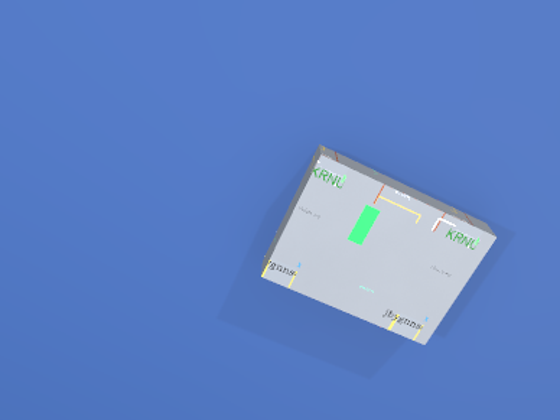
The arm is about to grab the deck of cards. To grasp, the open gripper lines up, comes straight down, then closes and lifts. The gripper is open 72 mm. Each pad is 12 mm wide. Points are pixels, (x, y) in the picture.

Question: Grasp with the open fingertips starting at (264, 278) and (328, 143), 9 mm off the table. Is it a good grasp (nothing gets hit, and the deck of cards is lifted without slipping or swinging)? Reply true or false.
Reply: true
